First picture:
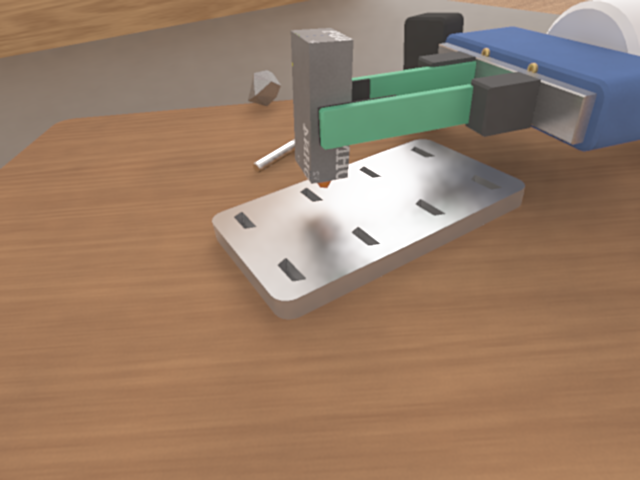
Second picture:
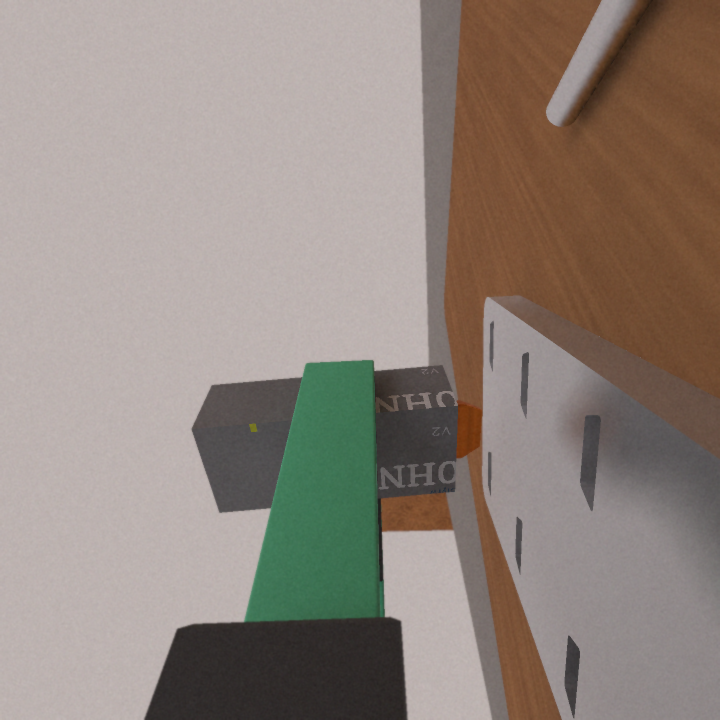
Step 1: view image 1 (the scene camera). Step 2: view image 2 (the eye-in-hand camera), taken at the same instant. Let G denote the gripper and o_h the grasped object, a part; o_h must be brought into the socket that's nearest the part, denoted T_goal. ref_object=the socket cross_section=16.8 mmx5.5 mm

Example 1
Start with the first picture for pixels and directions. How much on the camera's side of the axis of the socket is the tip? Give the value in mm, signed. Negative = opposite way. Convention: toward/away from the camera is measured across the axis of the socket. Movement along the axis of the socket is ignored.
+8.6
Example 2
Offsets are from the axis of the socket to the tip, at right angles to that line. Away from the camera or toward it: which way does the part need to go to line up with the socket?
away
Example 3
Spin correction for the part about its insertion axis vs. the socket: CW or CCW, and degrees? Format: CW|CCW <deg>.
CCW 14
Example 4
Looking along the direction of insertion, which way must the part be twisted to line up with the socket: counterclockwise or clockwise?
counterclockwise
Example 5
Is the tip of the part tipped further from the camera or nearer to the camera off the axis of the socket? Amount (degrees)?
1 degree nearer
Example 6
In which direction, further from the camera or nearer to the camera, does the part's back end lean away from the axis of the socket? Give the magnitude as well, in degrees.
1 degree further
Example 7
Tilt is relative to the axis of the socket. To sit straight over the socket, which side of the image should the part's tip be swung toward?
Right
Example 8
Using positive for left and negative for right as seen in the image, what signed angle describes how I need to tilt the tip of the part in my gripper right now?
-5°
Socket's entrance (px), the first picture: (310,195)
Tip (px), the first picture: (320,183)
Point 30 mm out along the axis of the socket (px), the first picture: (304,139)
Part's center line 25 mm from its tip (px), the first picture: (320,133)
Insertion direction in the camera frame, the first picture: [0.08, 0.80, 0.59]
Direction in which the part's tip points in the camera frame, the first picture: [0.00, 0.82, 0.57]
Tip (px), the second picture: (479,424)
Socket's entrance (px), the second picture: (524,383)
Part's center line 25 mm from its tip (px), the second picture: (378,433)
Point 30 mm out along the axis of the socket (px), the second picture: (400,388)
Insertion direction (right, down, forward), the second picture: [1.00, -0.05, -0.06]
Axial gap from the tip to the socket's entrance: 10.9 mm
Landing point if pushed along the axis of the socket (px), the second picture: (523,423)
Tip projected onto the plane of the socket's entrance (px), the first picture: (322,203)
